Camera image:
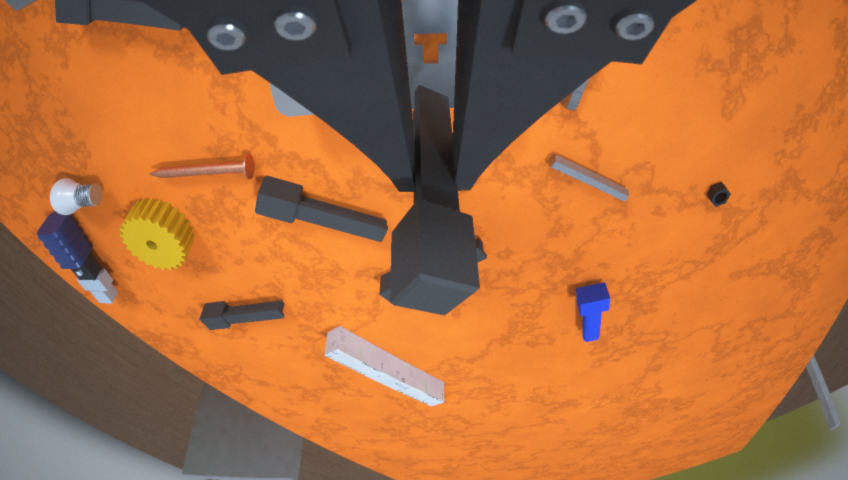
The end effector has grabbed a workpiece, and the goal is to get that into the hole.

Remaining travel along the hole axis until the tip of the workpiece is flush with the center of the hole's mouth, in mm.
23.0 mm

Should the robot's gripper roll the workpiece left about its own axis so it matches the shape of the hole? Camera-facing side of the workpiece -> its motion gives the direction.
yes

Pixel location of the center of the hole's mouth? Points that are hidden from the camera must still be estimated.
(430, 48)

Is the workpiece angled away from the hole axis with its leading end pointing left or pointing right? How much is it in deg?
1.4° left

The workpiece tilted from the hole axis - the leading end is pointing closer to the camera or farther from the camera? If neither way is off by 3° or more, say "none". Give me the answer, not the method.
closer

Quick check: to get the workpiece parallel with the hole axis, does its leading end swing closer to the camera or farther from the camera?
farther

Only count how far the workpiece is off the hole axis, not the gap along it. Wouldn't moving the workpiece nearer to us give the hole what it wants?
Yes

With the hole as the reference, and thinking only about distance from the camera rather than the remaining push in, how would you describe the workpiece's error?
Further from the camera than the target

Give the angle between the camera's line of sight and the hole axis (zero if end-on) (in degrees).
20.7

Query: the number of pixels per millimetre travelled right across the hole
2.8

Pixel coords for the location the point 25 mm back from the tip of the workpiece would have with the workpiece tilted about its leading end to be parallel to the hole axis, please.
(425, 142)

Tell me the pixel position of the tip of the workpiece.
(426, 101)

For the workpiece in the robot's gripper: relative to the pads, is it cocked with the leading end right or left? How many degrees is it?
1.2° left

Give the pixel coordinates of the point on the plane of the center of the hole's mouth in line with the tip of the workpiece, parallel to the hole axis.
(426, 73)

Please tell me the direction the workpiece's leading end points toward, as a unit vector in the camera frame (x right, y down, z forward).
[-0.03, -0.83, 0.56]
